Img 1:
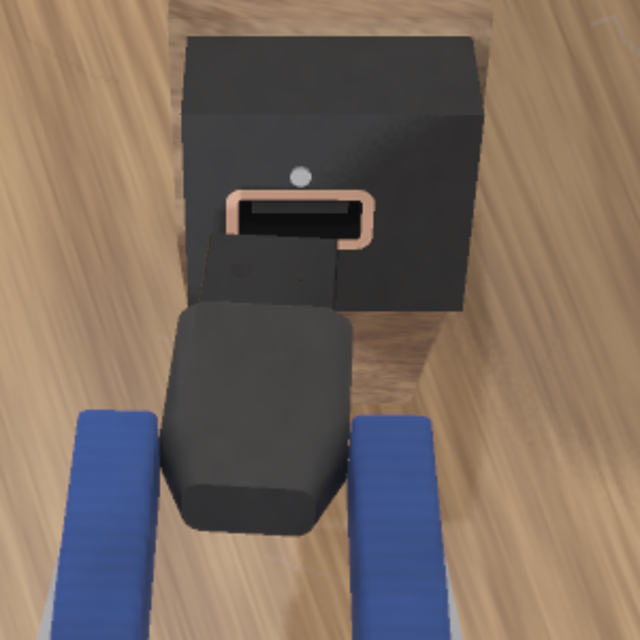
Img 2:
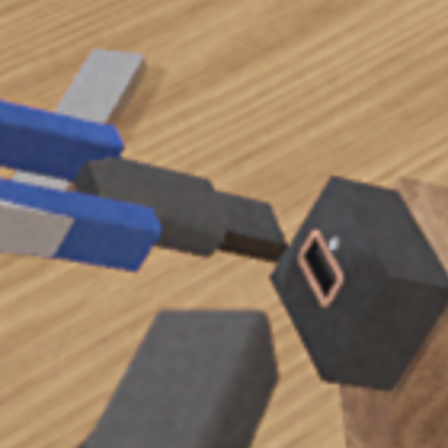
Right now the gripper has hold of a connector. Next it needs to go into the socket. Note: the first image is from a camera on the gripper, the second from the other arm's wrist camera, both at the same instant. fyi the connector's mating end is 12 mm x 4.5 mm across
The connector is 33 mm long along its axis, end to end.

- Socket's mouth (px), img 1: (299, 219)
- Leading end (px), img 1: (273, 254)
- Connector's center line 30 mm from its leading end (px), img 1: (251, 479)
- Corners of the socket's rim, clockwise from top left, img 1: (237, 199), (362, 199), (360, 239), (237, 239)
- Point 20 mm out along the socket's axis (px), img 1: (301, 350)
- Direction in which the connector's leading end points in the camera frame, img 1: [0.07, -0.71, 0.70]
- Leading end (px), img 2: (274, 233)
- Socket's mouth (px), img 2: (320, 267)
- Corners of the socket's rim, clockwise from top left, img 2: (315, 235), (339, 279), (325, 300), (302, 256)
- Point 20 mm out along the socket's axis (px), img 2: (217, 248)
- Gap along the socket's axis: 10.1 mm
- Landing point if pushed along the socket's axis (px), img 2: (324, 243)
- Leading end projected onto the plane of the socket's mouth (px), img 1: (273, 191)
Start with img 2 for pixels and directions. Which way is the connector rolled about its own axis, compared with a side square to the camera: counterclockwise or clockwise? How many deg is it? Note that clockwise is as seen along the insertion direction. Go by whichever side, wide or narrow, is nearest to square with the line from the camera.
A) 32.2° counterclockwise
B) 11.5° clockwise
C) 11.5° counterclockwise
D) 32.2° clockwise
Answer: D
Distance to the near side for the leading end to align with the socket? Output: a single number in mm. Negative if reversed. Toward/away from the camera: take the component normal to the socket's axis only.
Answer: +0.4
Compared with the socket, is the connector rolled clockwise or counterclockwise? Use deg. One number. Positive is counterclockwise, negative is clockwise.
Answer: -0.8
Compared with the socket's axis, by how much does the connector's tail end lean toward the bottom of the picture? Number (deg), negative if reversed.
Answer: -1.6
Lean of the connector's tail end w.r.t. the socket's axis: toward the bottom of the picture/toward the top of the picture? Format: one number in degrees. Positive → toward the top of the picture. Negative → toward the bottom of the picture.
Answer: +1.6
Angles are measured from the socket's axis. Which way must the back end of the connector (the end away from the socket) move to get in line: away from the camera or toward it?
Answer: Toward it
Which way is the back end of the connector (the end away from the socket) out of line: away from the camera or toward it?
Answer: Away from the camera
